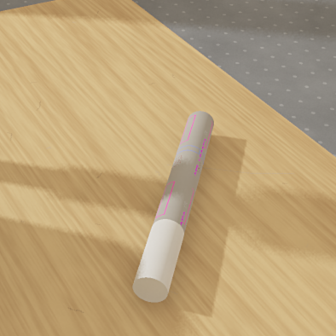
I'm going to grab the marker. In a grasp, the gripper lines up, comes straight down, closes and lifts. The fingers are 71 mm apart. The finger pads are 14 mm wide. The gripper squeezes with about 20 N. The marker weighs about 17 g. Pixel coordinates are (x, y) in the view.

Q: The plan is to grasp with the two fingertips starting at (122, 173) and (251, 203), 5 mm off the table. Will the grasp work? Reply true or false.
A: true
